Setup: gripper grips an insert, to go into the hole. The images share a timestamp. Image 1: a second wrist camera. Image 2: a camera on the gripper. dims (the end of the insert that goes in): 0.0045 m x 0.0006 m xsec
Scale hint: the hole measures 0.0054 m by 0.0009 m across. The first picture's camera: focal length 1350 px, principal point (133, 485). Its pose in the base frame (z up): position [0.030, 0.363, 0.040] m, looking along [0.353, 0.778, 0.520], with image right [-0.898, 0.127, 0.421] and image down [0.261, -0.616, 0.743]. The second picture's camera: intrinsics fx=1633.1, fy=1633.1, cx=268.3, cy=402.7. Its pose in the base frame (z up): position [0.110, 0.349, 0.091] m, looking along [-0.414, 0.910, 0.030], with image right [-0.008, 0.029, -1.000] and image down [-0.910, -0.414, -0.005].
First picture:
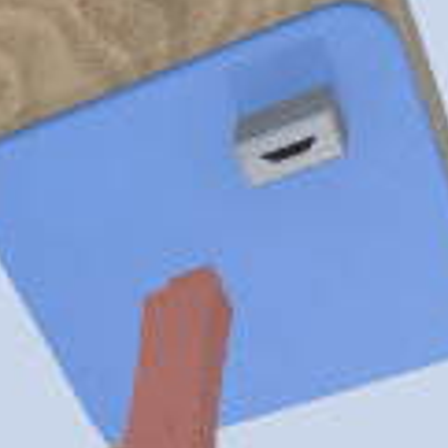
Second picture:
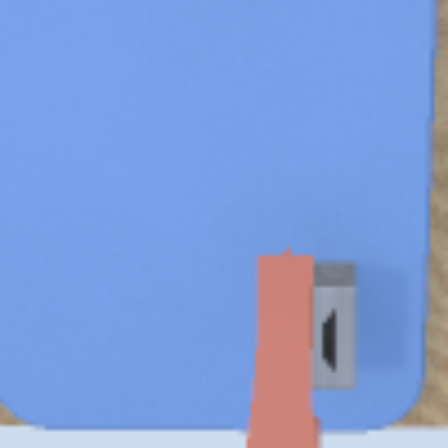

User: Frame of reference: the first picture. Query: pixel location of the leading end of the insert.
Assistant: (192, 273)
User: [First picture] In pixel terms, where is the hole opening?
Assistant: (289, 151)
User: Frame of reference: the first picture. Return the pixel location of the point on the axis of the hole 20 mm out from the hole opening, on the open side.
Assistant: (281, 251)
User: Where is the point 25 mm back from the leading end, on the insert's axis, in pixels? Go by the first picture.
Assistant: (172, 423)
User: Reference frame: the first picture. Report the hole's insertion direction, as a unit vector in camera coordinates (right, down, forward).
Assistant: [0.13, -0.62, 0.78]
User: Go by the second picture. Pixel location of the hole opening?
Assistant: (329, 340)
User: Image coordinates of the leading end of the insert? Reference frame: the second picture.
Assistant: (286, 270)
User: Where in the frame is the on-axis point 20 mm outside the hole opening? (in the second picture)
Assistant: (330, 437)
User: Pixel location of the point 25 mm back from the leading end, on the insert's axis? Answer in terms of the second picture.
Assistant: (282, 408)
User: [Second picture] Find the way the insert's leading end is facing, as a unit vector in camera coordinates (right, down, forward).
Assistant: [0.02, -0.45, 0.89]
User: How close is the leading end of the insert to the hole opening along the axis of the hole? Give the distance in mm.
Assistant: 11 mm
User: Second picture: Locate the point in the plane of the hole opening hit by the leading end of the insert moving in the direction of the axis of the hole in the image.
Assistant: (289, 227)
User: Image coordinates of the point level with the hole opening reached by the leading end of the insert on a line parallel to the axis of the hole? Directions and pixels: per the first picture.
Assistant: (202, 219)
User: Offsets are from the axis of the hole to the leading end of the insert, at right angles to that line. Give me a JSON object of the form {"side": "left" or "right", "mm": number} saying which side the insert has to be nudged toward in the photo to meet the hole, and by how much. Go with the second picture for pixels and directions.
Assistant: {"side": "right", "mm": 4}
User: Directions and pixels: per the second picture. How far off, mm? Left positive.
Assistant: 4 mm
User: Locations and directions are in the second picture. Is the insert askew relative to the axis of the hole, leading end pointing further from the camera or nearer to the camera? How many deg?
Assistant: Nearer, 2°
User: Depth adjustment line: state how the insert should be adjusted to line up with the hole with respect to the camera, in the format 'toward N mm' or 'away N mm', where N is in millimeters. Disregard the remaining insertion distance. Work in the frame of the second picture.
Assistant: away 11 mm
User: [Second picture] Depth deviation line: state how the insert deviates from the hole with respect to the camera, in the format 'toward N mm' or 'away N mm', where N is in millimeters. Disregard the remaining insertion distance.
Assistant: toward 11 mm
